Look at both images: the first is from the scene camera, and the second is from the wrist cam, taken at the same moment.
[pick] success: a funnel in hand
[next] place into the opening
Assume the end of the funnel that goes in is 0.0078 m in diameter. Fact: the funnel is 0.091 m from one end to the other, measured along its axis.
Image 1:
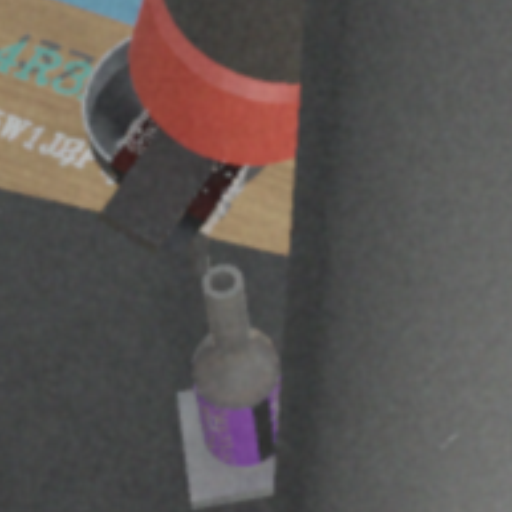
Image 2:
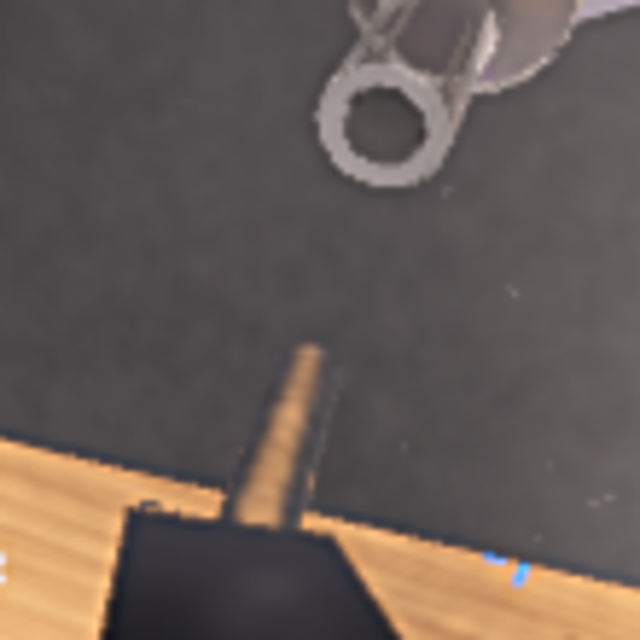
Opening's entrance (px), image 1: [222, 281]
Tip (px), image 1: [200, 268]
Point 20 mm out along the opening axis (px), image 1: [217, 246]
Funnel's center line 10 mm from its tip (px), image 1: [198, 251]
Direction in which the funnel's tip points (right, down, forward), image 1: [-0.01, 0.64, 0.77]
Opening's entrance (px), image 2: [383, 125]
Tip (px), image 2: [308, 373]
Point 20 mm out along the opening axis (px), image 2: [339, 208]
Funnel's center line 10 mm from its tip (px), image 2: [286, 439]
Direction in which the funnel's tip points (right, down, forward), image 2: [0.28, -0.59, 0.75]
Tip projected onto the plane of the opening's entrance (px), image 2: [370, 245]
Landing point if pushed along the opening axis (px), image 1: [207, 314]
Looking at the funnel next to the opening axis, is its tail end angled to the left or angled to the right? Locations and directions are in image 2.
Right
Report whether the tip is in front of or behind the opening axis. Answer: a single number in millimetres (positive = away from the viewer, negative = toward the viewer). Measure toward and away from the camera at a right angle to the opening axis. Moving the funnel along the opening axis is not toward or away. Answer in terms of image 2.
+13
